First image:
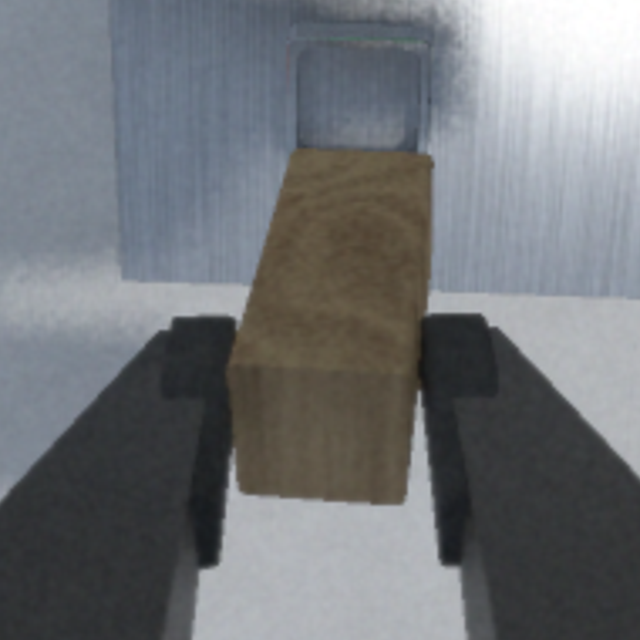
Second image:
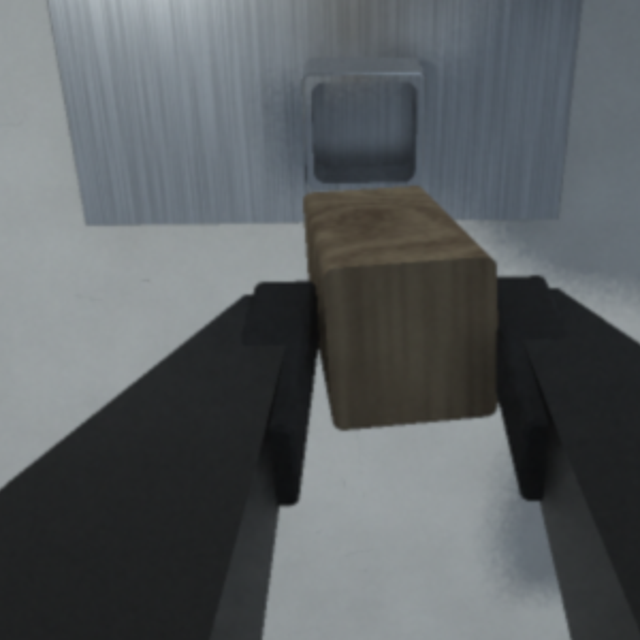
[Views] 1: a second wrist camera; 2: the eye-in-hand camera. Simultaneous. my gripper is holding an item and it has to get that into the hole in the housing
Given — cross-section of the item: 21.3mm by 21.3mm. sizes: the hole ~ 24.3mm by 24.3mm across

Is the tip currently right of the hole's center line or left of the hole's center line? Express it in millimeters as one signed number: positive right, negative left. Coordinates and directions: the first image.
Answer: 1

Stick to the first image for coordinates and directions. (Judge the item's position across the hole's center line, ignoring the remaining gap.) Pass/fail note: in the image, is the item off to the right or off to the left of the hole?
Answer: Off to the right

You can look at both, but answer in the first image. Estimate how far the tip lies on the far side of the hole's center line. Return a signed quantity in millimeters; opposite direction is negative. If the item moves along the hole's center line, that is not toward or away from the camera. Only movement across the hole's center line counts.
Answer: -1

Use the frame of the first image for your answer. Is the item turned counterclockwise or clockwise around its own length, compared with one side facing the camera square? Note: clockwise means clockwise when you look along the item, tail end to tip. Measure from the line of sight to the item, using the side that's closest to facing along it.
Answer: Counterclockwise

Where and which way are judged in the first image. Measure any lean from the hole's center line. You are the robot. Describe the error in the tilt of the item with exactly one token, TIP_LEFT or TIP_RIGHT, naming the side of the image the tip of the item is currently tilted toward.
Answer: TIP_RIGHT

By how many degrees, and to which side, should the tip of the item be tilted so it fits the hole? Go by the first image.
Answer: 5° to the left

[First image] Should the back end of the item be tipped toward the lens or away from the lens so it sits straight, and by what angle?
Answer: Toward the lens, 12°

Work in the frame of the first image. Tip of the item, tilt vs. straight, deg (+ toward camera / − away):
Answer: 12°

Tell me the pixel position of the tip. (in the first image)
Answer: (362, 212)

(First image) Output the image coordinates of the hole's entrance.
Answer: (358, 108)

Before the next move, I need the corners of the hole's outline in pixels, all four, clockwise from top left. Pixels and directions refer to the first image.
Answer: (296, 46), (422, 50), (417, 169), (295, 165)

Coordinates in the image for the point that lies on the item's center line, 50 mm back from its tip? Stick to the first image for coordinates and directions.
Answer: (319, 433)

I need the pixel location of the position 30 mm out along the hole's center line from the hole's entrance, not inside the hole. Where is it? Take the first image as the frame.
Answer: (355, 154)

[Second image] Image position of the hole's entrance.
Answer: (364, 134)

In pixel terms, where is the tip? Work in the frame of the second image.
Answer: (366, 249)

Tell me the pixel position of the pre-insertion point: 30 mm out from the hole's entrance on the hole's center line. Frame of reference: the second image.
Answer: (369, 181)

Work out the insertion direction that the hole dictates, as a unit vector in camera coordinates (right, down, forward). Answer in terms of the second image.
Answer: [-0.05, -0.50, 0.86]

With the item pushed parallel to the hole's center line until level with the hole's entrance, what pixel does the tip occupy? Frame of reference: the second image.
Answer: (358, 136)

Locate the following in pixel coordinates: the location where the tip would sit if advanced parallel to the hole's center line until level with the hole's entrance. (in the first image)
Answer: (365, 105)
